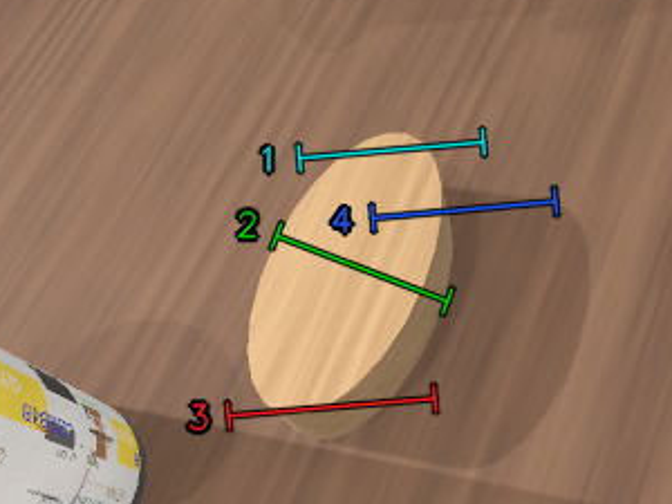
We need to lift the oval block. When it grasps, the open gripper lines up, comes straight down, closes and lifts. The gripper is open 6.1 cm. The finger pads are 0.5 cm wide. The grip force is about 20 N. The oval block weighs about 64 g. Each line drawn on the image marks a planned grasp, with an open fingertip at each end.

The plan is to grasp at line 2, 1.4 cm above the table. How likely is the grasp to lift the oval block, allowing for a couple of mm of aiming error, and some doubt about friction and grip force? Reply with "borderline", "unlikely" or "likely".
likely
